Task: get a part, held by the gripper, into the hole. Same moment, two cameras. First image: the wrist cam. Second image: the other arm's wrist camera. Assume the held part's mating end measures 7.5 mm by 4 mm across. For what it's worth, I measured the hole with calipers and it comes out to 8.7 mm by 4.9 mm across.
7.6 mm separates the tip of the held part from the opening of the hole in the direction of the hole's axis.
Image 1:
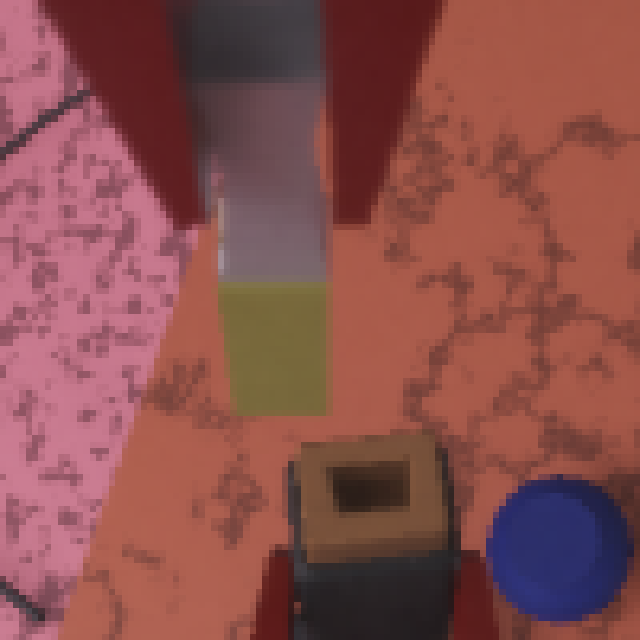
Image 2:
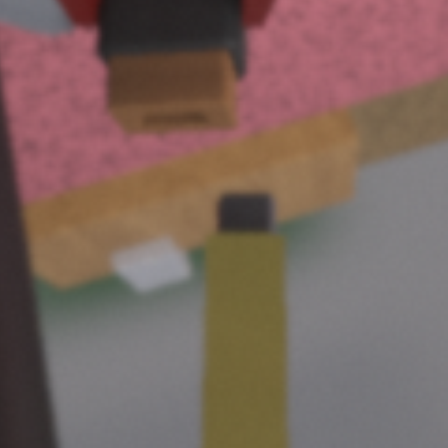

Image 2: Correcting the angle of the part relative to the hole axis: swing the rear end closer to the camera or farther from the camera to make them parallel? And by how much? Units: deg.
Farther, 2°
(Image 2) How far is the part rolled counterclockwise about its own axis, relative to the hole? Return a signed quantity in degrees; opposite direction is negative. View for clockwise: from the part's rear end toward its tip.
-6
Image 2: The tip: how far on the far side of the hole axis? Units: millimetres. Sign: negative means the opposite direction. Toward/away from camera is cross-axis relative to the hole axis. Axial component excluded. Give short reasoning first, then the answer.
Image 2: tip at [246, 195], hole at [173, 120]
Image 1: tip at [284, 394], hole at [371, 485]
Let g be the gap along the axis, d the offset away from image 2's camera, and s the offset to the right in image 2
s ≈ 8.8 mm
In image 2 it looks 9.1 mm out along the axis: 0.95 g + 0.3 d - 0.01 s = 9.1
In image 1 it looks 8.9 mm out along the axis: 0.33 g + 0.94 d + 0.04 s = 8.9
Solving: g = 7.6 mm, d = 6.4 mm
Answer: 6.4
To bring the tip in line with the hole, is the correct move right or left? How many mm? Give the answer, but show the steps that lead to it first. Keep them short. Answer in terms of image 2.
Tip at [246, 195], hole at [173, 120]
Gap along the axis ≈ 7.6 mm
Pushed straight in, it lands at [245, 135]
Its miss has a component of 71.4 px right
Scale that way ≈ 8.08 px/mm
Offset = 71.4 / 8.08 = 8.8 mm
Answer: Left, 8.8 mm
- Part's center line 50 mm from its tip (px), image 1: [267, 147]
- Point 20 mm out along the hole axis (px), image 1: [370, 410]
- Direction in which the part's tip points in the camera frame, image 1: [0.01, 0.54, 0.84]
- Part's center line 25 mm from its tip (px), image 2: [245, 422]
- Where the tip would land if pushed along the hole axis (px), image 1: [288, 422]
